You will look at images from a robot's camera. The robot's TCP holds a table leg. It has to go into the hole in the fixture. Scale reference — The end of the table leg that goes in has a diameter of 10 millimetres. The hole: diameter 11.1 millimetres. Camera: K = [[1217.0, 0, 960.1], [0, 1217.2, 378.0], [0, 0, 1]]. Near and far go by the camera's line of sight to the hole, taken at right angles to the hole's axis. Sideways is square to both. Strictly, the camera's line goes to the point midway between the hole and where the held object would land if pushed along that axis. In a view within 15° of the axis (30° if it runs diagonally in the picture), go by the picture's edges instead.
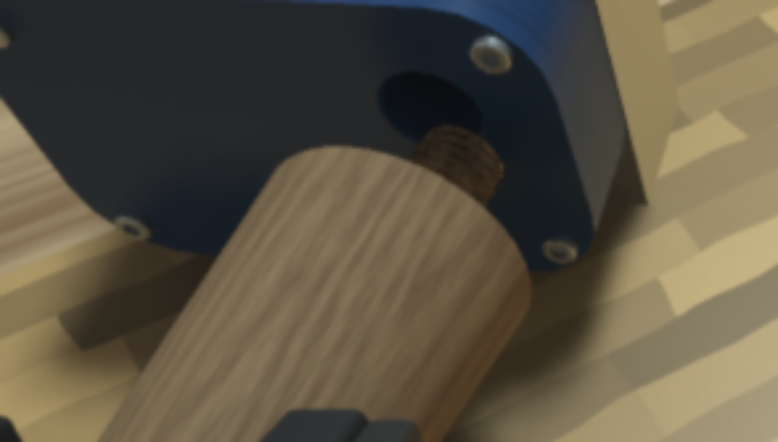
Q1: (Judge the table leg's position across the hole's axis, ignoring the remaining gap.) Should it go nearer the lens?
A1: Yes

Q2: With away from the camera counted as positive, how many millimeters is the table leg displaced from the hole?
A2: 3.8 mm

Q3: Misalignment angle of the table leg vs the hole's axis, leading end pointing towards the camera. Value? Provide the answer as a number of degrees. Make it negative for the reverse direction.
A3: -0.4

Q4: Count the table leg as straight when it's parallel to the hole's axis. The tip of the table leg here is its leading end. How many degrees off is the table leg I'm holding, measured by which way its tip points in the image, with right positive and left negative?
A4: 6.6°

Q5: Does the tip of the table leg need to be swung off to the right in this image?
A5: No.
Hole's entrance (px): (431, 112)
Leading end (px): (464, 157)
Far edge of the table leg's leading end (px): (452, 181)
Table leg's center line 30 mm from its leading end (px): (344, 337)
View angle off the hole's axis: 47.2°
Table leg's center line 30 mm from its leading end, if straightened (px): (378, 353)
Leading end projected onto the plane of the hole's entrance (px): (466, 152)
